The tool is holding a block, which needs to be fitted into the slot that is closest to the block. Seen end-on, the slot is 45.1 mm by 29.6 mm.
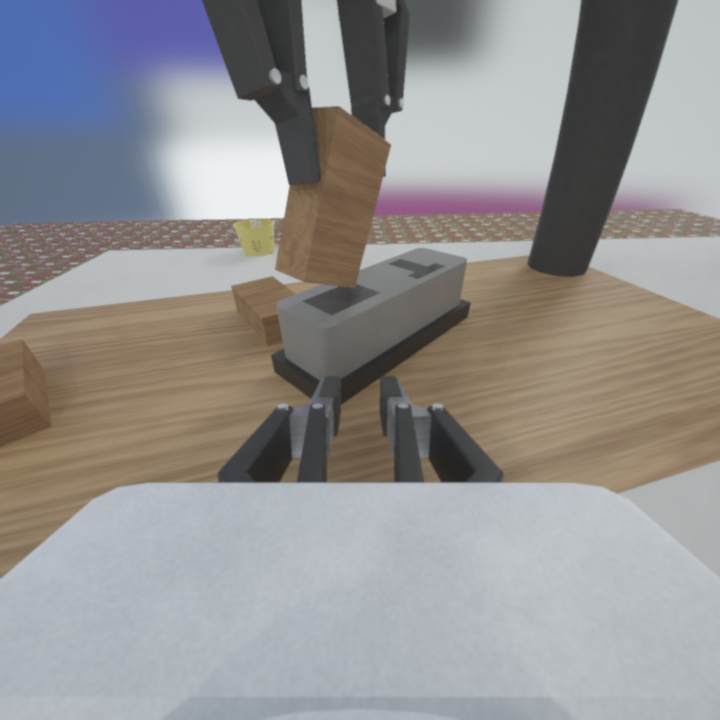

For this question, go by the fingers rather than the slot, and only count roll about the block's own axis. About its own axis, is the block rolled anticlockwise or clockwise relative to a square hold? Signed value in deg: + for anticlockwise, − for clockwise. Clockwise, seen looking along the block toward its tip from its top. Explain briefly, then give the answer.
Across its tip, its midline runs from (288, 275) to (340, 282)
Square in the fingers, that would run from (291, 276) to (338, 281)
So it's rolled about 6° clockwise
So: -6
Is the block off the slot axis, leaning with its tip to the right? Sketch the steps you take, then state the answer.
Tip at (316, 279)
50 mm back along its center line: (335, 191)
If it were straight, that would be at (307, 187)
The difference has a component of 27.3 px to the right
At about 1.86 px/mm, that's 27.3 / 1.86 = 14.7 mm
Its top leans asin(14.7 / 50) = 17° that way, so its tip points to the left
So: No
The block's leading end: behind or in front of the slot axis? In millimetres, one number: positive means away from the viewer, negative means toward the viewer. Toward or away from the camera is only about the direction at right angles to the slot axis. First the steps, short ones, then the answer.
Tip at (316, 279), slot at (342, 296)
Gap along the axis ≈ 16.8 mm
Pushed straight in, it lands at (319, 304)
Its miss has a component of 6.7 px toward the viewer
Scale that way ≈ 0.65 px/mm
Offset = 6.7 / 0.65 = 10.3 mm
So: -10.3
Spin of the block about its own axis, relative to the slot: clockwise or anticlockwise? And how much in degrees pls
Anticlockwise, 1°
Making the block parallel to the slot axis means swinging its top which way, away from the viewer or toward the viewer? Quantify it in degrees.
Toward, 14°
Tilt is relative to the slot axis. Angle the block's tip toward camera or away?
away
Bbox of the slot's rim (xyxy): [301, 281, 380, 315]
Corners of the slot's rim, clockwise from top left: (301, 301), (350, 281), (380, 292), (331, 315)
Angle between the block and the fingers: 22°
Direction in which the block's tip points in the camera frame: [-0.25, 0.91, 0.33]
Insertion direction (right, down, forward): [0.01, 0.81, 0.58]
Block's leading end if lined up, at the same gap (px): (340, 272)
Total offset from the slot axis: 18.5 mm
